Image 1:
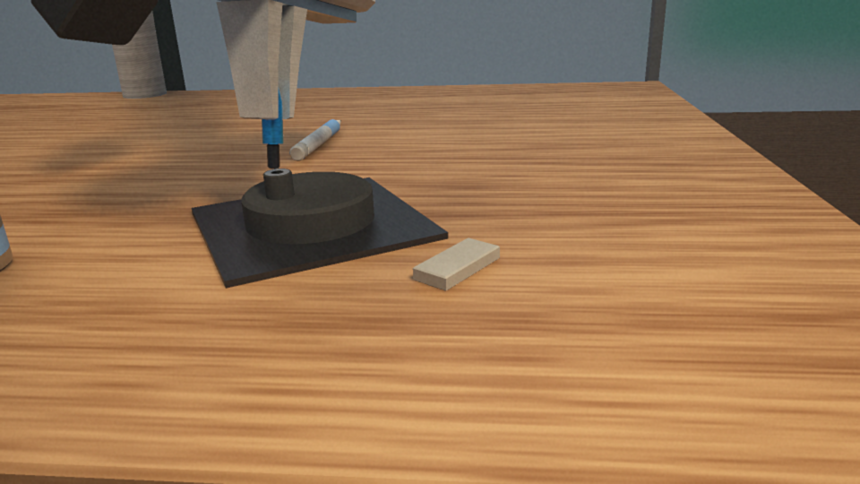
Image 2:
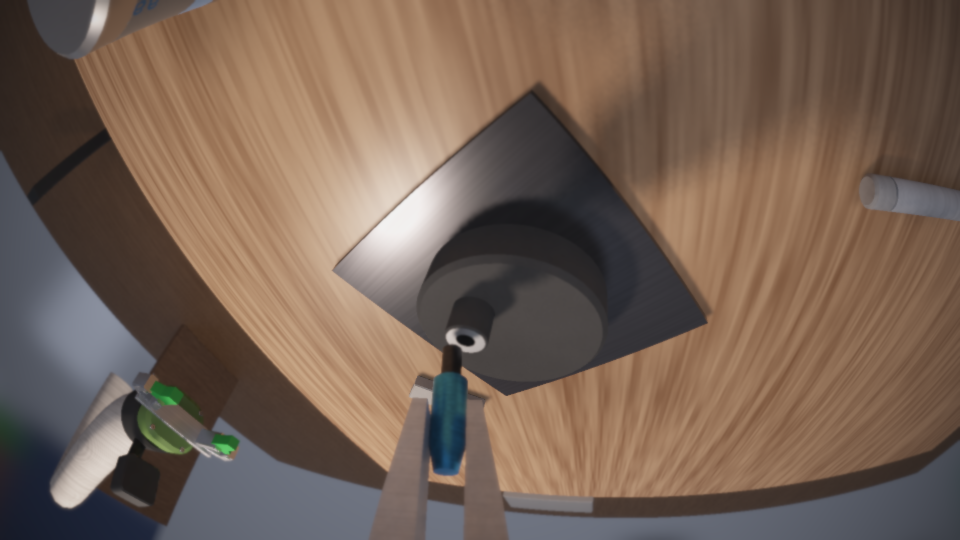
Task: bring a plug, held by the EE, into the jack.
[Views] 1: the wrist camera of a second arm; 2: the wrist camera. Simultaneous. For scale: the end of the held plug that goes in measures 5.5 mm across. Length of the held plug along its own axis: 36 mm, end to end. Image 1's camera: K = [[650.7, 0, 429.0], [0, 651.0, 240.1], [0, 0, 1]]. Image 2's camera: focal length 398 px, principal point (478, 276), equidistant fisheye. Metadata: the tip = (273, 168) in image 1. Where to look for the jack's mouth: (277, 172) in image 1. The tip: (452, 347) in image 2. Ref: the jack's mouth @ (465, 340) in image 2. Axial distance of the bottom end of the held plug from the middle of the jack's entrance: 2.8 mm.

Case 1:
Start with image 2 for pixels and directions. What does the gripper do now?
Swing the plug's rear end 11° to the left and 3° away from the viewer, pivoting on its tip. Move the plug 2.9 mm to the right and 1.1 mm toward the viewer. Then slide it straight in.
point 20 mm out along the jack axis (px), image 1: (271, 128)
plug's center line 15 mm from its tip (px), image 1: (272, 134)
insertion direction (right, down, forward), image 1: [0.04, 0.92, 0.39]
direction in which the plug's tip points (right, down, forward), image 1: [-0.02, 0.98, 0.21]
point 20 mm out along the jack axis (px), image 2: (448, 402)
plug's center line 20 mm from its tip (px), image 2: (448, 412)
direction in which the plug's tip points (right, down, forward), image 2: [0.01, -0.69, 0.72]
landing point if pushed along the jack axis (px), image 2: (454, 339)
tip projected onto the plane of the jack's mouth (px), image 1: (274, 174)
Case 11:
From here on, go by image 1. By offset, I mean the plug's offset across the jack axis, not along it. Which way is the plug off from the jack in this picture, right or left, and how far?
Left, 1.3 mm
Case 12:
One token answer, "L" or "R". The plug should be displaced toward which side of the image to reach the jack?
R
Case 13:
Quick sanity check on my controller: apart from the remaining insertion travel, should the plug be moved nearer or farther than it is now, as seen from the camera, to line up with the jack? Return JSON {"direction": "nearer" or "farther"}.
{"direction": "farther"}
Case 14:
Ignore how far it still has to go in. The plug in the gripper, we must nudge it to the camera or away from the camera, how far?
Away from the camera, 2.8 mm.
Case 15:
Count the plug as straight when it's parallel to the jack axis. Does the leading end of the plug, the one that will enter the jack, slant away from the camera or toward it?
toward
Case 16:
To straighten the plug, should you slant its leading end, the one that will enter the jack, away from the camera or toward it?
away
